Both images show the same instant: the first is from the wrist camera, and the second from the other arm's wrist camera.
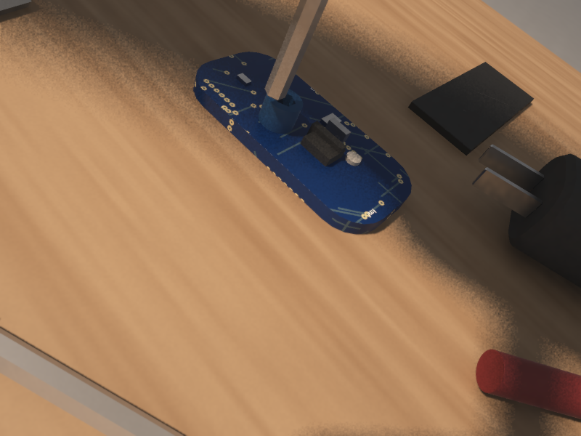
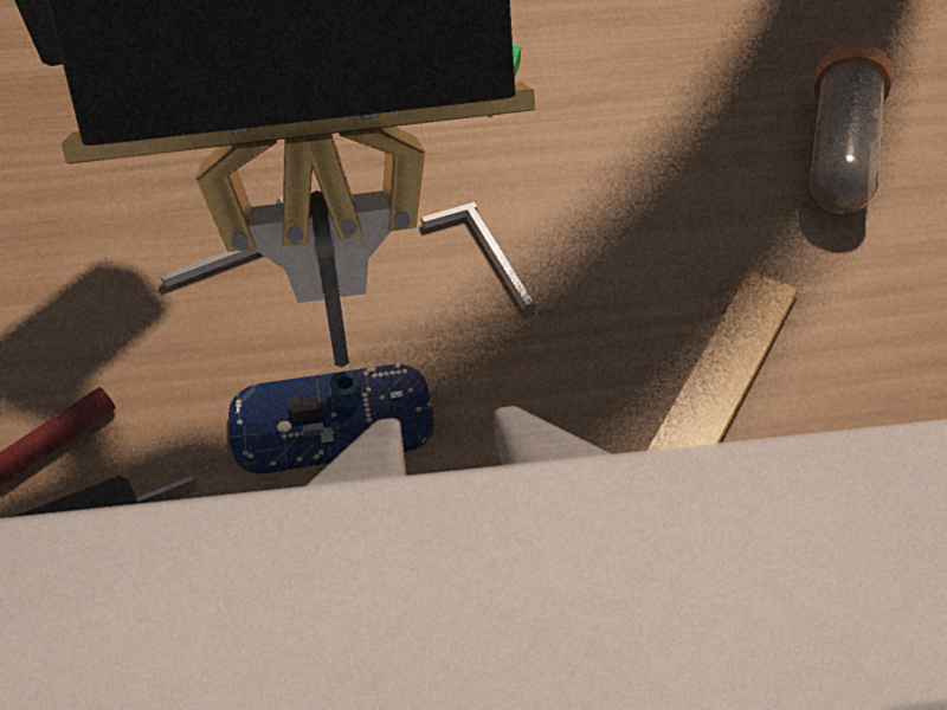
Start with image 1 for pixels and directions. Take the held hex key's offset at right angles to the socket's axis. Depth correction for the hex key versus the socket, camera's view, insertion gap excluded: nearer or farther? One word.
farther

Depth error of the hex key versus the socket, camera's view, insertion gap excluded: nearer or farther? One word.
nearer

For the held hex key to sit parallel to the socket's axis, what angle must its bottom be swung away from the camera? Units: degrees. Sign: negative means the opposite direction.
+2
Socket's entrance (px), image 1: x=285, y=99
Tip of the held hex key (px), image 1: x=274, y=94
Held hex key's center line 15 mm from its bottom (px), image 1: x=297, y=39
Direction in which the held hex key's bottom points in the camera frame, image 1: [-0.36, 0.63, 0.69]
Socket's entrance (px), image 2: x=345, y=382
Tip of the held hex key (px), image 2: x=341, y=361
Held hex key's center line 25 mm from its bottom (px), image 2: x=334, y=313
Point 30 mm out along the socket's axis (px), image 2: x=335, y=322
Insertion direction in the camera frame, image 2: [-0.01, 0.63, 0.78]
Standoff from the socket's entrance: 3.6 mm
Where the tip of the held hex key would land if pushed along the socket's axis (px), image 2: x=342, y=368
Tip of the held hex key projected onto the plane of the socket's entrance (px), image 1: x=269, y=105
